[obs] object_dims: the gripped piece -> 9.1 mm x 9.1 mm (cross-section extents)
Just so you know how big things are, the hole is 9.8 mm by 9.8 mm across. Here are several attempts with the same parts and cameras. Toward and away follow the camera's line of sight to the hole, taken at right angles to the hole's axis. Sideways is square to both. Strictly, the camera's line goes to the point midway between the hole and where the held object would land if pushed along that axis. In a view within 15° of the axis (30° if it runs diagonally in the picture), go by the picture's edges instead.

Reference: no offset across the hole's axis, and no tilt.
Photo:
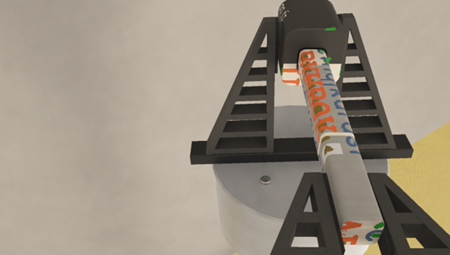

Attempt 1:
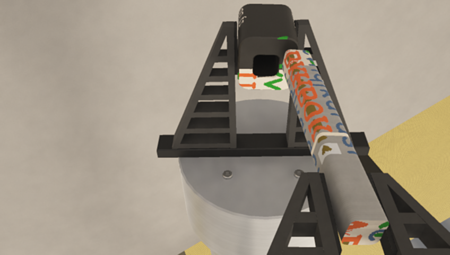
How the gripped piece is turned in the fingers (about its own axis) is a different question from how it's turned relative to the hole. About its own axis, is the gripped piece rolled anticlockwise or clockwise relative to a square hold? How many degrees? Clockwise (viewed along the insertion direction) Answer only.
Clockwise, 7°
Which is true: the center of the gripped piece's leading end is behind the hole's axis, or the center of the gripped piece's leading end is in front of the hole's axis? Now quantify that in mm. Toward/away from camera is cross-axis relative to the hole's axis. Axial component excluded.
In front, 2.8 mm
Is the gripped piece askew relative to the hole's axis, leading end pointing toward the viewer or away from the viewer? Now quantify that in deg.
Away, 3°
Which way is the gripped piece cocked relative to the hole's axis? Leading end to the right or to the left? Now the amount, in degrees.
Left, 6°

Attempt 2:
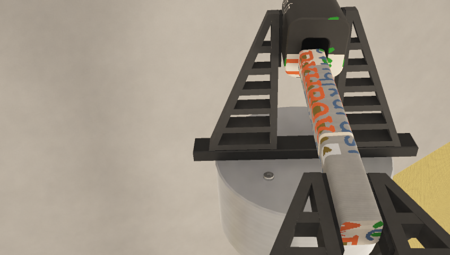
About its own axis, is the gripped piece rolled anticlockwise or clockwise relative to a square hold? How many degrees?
Anticlockwise, 5°
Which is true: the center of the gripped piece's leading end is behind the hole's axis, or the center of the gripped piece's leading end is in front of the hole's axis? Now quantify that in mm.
Behind, 1.7 mm
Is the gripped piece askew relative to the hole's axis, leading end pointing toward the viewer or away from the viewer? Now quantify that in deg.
Toward, 3°

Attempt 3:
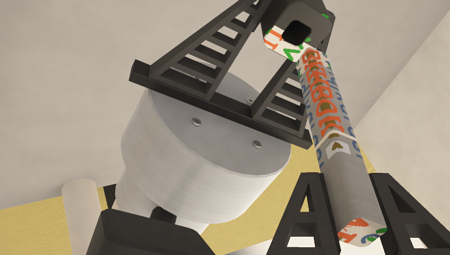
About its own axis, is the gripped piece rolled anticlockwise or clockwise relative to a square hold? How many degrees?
Clockwise, 26°
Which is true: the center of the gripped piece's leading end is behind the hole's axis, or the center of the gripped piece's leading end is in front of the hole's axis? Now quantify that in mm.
In front, 1.6 mm
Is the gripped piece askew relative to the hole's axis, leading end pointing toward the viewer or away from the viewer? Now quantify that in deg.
Away, 4°
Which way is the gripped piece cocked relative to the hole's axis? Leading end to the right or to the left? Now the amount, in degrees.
Right, 1°

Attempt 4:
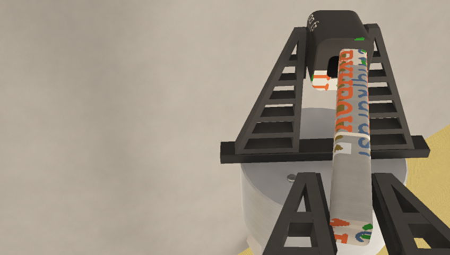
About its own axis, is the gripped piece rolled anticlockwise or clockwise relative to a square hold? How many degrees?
Anticlockwise, 4°
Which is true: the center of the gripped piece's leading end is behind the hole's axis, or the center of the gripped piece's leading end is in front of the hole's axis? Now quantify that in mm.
In front, 8.4 mm
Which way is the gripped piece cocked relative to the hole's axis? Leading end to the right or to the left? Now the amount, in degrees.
Right, 12°
